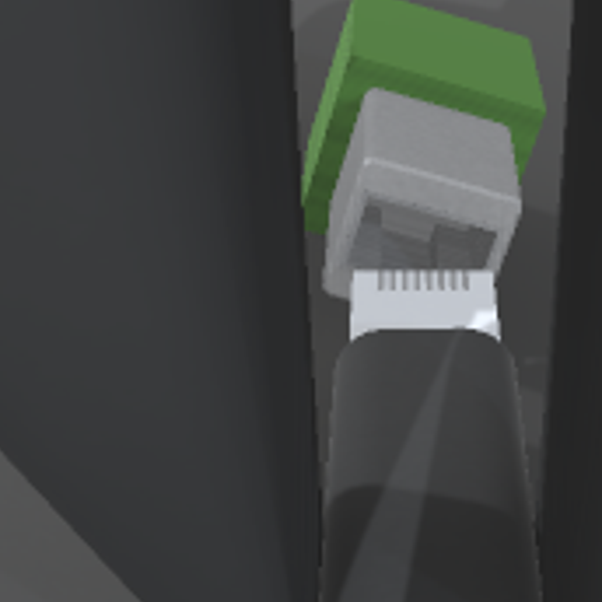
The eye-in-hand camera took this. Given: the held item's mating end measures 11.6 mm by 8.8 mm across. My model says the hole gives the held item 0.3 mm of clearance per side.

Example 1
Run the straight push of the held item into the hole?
Not yet. Turn the held item 17 degrees clockwise, as seen from its back end. Then slide it straight in.
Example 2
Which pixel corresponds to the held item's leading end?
(422,304)
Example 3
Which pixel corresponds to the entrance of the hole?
(421,248)
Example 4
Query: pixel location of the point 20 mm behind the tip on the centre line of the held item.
(425,428)
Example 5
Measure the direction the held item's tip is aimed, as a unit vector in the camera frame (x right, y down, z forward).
[0.01, -0.62, 0.79]
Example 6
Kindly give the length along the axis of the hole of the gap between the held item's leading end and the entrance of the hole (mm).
11.0 mm
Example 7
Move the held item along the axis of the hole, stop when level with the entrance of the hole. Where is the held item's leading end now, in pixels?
(421,248)
